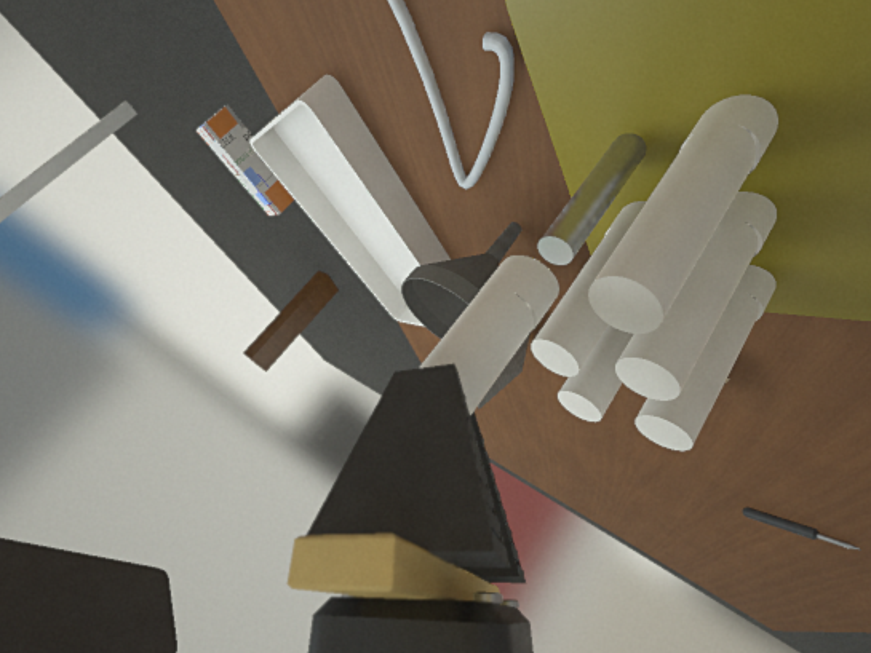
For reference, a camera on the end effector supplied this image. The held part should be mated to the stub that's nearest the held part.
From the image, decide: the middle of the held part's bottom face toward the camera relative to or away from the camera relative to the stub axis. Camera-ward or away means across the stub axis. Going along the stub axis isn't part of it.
toward
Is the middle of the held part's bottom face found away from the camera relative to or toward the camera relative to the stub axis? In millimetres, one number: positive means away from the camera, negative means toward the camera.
-1.7
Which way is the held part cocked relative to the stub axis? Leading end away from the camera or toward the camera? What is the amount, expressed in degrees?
away, 2°
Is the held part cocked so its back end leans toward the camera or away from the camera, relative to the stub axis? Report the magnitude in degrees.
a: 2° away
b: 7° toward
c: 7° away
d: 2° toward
d
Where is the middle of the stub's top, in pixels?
x=555, y=251
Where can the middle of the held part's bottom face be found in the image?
x=529, y=279
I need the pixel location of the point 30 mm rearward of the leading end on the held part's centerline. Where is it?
x=476, y=349
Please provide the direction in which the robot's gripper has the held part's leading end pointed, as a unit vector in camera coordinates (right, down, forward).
[0.61, -0.74, 0.28]
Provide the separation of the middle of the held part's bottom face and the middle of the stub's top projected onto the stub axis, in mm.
15.4 mm
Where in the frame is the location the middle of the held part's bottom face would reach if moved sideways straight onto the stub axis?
x=531, y=284
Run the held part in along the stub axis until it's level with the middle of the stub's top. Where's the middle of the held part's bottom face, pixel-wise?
x=553, y=246
